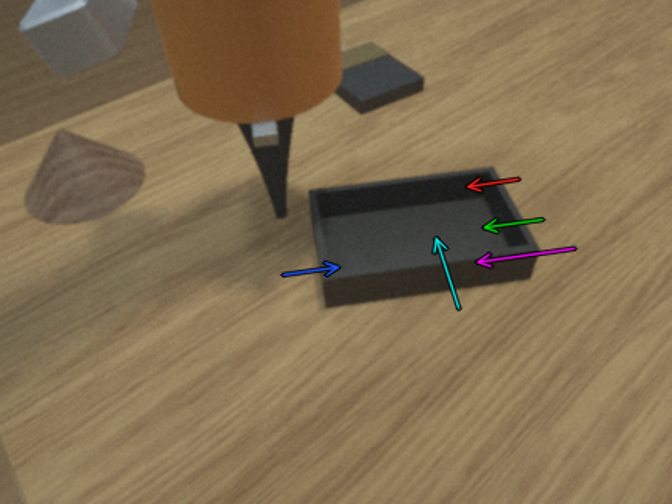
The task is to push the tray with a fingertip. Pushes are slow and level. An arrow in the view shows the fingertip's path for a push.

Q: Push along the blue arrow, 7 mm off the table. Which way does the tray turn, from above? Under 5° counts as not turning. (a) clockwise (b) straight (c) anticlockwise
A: b
